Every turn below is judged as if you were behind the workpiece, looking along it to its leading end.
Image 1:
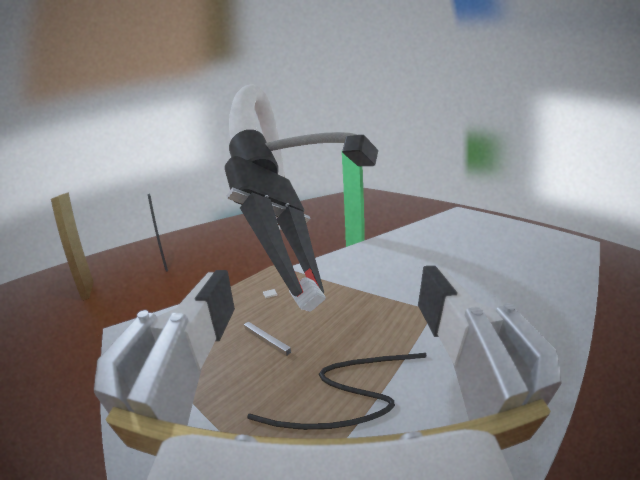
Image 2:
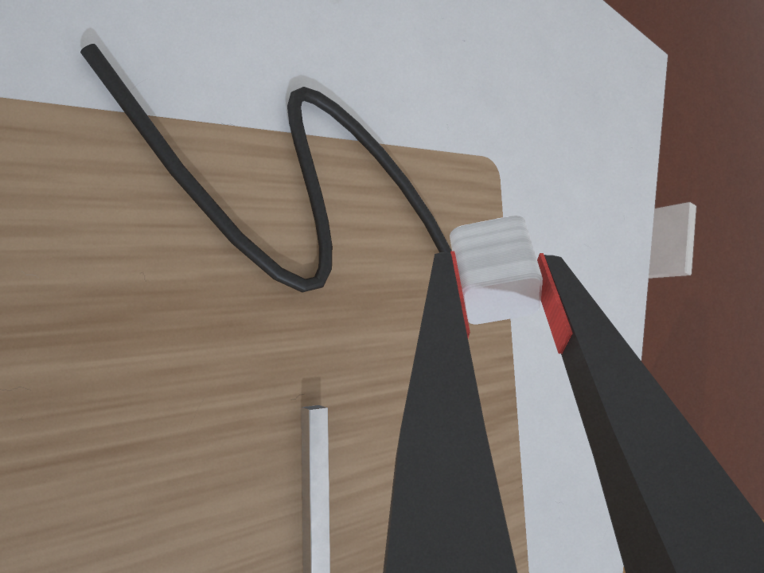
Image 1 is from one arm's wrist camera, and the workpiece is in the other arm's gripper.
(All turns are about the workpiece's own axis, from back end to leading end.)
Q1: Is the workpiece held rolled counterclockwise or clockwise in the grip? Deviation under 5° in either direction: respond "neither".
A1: Counterclockwise
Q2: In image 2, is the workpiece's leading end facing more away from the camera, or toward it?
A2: Away
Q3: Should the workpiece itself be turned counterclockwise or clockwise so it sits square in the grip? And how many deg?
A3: Clockwise, 16.0°
